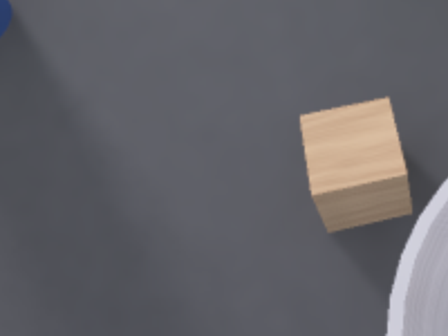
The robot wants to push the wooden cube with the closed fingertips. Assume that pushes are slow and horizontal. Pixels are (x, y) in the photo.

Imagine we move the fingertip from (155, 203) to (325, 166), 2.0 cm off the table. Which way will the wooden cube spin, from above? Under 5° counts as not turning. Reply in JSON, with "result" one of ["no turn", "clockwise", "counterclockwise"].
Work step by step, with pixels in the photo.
In the photo, it goes mostly right.
The center of mass is at (358, 166). Projected to the push's height, it's at (355, 158).
The push's line passes through the center of mass.
Pushing right, through the center of mass, slides it with almost no turn.
Answer: {"result": "no turn"}
